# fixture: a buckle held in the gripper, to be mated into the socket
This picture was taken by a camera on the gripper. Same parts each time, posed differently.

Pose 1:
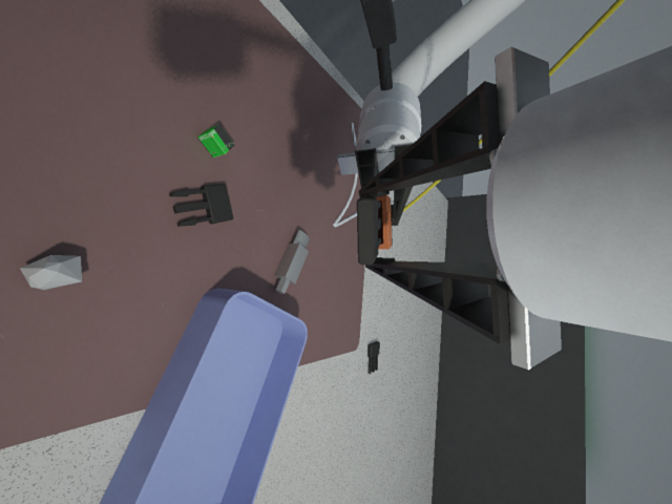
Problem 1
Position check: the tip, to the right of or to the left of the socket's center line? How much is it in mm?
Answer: 0.1 mm right
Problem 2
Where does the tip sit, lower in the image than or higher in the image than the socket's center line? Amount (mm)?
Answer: 0.3 mm lower
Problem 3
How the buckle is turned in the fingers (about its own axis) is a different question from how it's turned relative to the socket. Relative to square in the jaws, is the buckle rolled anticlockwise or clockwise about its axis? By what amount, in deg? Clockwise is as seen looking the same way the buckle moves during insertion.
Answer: 4.9° clockwise
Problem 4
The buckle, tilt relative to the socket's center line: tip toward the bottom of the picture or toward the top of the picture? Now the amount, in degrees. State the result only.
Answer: 5.9° up
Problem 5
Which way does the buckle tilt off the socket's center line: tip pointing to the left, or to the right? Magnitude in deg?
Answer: 0.5° left
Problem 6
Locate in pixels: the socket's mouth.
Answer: (378, 222)
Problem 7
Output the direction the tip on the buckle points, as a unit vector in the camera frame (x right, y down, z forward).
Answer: [0.25, -0.19, 0.95]

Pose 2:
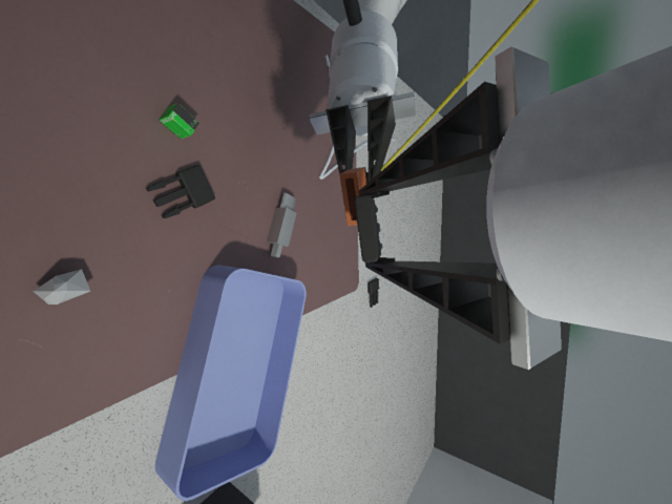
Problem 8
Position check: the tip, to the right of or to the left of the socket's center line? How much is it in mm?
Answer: 21.3 mm right
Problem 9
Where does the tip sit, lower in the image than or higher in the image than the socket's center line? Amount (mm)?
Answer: 15.1 mm lower
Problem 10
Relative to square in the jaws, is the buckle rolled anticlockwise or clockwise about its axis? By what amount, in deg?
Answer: 2.2° anticlockwise
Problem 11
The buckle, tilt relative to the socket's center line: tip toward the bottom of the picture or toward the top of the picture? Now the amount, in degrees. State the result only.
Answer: 16.1° down
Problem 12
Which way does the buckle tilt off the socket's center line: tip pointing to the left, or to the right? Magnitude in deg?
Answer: 0.2° left
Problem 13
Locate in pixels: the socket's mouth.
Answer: (352, 199)
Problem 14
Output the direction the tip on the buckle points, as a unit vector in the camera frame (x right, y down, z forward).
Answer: [0.24, -0.09, 0.97]

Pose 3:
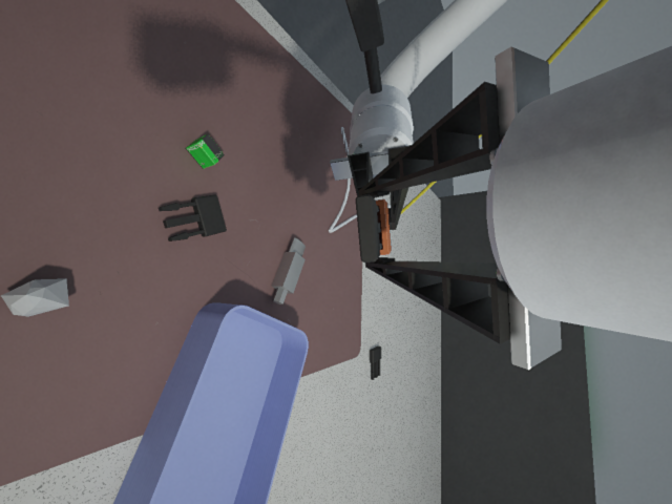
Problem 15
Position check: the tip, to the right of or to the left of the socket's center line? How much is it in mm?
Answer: 0.0 mm
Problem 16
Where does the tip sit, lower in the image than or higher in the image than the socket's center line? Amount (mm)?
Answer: 0.0 mm
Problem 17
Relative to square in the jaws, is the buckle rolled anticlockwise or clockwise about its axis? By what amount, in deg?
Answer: 0.0°
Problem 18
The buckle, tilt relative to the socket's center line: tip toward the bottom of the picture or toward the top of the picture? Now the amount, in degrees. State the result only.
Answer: 0.0°
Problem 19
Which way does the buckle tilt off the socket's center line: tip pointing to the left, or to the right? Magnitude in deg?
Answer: 0.0°
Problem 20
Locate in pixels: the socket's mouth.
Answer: (376, 227)
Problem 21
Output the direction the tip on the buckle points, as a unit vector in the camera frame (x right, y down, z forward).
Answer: [0.24, -0.09, 0.97]

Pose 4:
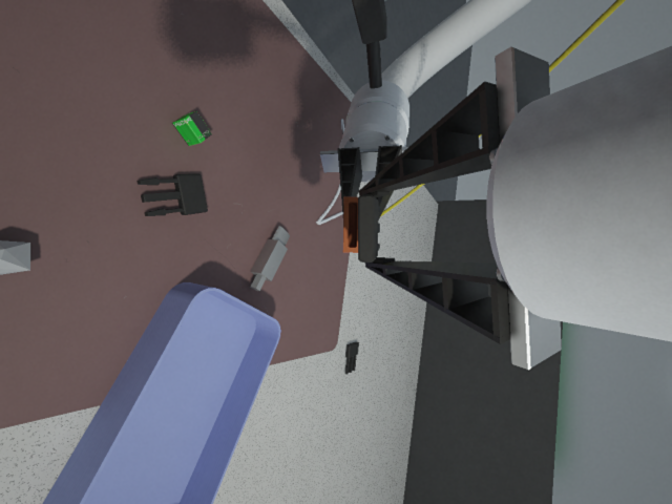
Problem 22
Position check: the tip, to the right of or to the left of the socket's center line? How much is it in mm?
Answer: 16.7 mm right
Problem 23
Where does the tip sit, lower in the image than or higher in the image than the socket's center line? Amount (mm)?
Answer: 2.0 mm lower
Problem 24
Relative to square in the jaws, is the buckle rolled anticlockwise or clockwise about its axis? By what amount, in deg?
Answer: 5.2° clockwise
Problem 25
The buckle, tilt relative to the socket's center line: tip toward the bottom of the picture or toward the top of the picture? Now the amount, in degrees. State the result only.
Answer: 0.0°
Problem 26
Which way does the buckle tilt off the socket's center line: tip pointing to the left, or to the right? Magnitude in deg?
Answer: 0.0°
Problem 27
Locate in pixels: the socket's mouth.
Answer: (352, 225)
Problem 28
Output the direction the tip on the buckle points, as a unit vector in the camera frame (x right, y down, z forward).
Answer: [0.24, -0.09, 0.97]
